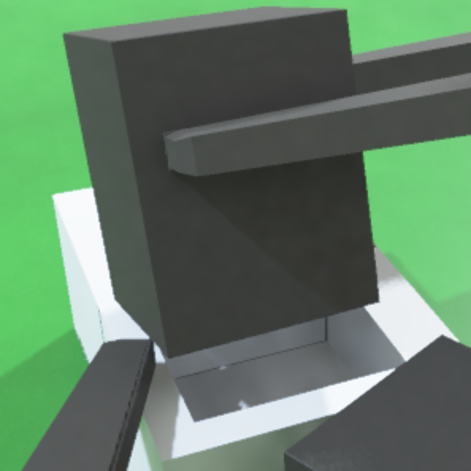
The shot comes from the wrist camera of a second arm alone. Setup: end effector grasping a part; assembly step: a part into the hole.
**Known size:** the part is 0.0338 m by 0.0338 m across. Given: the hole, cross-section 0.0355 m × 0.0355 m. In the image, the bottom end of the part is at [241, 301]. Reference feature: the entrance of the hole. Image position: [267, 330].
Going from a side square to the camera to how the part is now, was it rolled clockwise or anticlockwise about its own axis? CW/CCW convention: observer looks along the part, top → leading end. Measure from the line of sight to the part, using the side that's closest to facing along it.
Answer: anticlockwise

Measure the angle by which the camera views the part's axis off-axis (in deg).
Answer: 71.9 degrees

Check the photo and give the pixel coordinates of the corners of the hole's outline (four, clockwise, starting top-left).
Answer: [135, 299], [326, 257], [409, 364], [193, 423]

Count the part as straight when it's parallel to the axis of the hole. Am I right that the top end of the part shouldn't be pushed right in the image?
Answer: No

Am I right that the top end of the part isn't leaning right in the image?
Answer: Yes

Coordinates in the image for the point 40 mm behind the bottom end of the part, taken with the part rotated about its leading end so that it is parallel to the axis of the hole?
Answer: [226, 68]

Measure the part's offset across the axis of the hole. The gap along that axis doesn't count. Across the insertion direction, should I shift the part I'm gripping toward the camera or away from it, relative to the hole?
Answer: I should shift it away from the camera.

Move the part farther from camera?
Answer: Yes

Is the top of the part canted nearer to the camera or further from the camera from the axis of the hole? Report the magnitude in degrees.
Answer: further, 15.9 degrees

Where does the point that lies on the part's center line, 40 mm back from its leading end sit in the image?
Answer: [202, 52]

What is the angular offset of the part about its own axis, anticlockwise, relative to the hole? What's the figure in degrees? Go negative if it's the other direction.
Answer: 2.7

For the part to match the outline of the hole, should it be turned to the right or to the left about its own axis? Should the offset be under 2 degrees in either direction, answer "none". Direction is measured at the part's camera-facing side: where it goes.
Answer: left

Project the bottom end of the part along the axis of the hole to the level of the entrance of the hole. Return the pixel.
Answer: [243, 335]

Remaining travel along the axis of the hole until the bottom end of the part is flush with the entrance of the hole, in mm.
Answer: 7 mm

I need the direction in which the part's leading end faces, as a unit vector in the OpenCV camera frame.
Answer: [0.10, 0.95, 0.30]

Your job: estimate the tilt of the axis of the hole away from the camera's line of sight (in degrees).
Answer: 54.2 degrees
